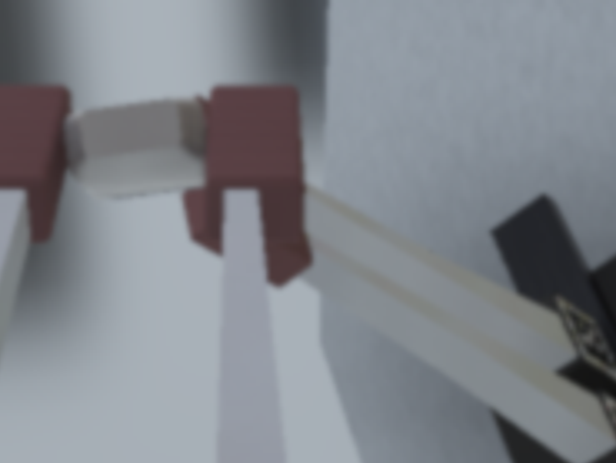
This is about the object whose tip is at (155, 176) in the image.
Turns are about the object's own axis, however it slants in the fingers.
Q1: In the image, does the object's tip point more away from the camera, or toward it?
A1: away
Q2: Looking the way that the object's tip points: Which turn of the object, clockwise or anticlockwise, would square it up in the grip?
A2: clockwise
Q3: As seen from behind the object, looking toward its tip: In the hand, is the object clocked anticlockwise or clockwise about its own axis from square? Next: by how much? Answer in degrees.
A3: anticlockwise, 8°
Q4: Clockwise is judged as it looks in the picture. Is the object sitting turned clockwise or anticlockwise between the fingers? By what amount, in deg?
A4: anticlockwise, 8°
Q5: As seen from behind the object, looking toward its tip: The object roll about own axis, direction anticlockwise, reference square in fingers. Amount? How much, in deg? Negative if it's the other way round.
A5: 8
